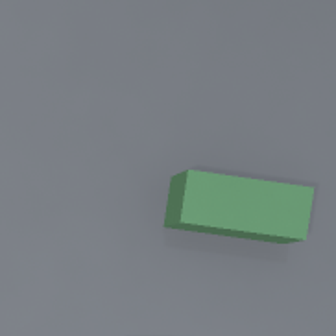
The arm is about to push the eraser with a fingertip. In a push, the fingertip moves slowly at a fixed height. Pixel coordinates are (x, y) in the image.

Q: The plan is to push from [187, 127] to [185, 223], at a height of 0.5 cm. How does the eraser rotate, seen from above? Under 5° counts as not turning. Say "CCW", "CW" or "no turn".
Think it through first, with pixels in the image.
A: In the image, it goes mostly down.
The center of mass is at [237, 207].
The push's line passes left of the center of mass.
Pushing down, left of the center of mass, turns it counterclockwise.
Answer: CCW
